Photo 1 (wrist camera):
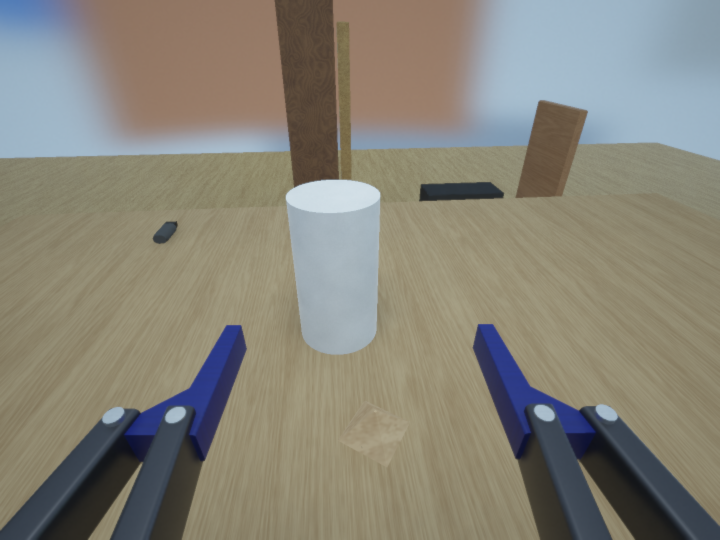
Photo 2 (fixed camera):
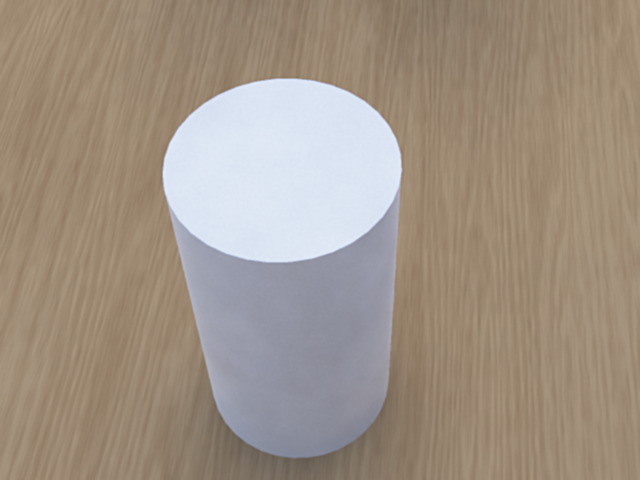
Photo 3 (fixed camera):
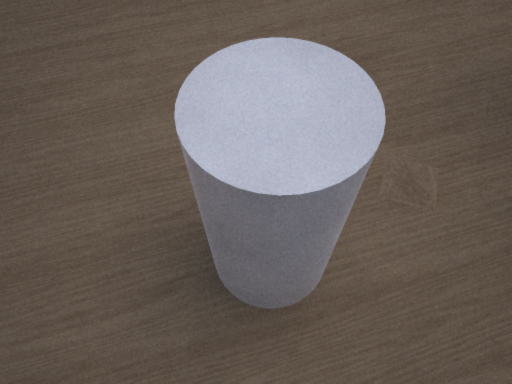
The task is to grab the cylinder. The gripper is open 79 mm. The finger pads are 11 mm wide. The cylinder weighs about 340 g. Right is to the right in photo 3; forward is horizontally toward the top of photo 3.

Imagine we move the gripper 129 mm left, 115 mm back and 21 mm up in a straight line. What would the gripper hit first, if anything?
Nothing
